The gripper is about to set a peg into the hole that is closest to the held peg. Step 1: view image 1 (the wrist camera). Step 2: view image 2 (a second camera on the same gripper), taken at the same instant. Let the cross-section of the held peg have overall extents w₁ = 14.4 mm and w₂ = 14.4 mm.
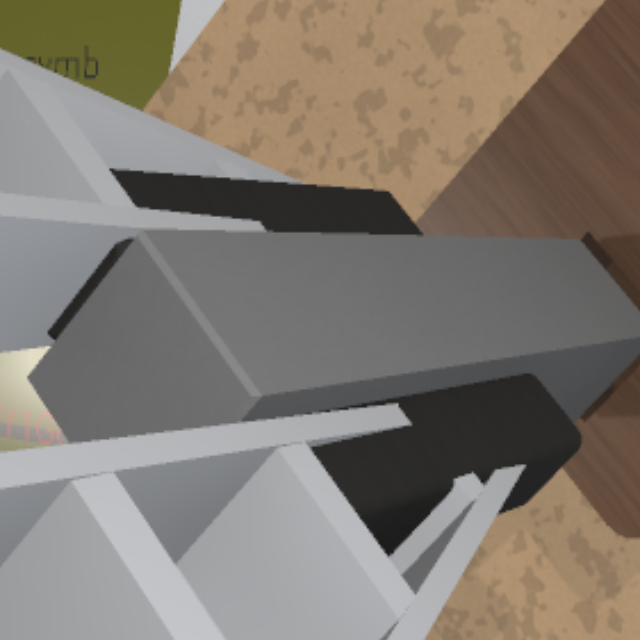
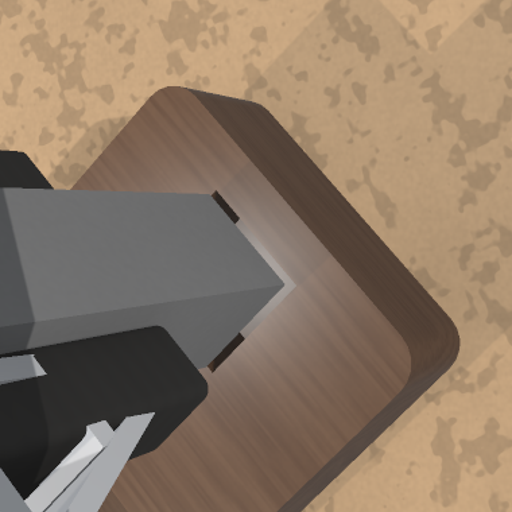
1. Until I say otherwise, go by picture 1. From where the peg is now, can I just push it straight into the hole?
Yes. It's lined up and straight, so push it straight in.
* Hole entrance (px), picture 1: x=586, y=327
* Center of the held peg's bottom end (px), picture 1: x=579, y=329
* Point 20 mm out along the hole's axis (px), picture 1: x=464, y=342
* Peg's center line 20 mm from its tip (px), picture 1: x=454, y=345
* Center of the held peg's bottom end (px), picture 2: x=209, y=280
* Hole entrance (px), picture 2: x=214, y=281
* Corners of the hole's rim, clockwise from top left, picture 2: x=216, y=190, x=296, y=285, x=212, y=373, x=136, y=277
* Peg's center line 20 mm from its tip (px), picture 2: x=91, y=294
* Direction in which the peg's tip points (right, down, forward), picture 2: [0.28, 0.00, 0.96]
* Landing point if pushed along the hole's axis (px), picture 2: x=215, y=279
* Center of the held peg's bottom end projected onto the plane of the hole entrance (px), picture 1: x=585, y=328
